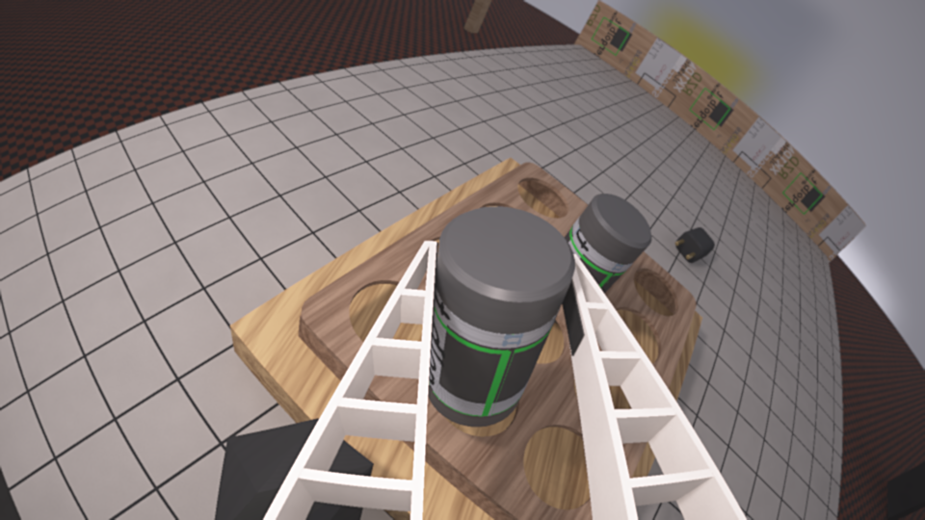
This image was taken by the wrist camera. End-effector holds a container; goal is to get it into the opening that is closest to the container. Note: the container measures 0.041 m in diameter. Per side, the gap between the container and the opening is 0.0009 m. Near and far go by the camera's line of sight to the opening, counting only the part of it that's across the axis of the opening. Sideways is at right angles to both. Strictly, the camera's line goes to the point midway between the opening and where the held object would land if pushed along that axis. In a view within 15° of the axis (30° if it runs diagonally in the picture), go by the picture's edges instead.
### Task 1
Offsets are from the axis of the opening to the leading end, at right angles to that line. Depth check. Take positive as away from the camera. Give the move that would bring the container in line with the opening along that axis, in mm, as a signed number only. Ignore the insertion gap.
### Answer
+8
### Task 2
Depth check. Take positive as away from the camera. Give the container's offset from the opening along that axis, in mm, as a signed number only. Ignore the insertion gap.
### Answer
-8
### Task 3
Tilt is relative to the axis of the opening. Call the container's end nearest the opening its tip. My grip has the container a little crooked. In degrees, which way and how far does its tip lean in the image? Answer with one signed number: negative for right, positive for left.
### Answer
-13.8°
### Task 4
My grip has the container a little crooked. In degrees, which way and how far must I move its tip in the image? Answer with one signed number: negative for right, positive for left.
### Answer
13.8°
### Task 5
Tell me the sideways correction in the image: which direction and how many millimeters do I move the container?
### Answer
Right, 4 mm
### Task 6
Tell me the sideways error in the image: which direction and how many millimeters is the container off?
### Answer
Left, 4 mm
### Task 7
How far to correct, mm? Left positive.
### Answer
-4 mm
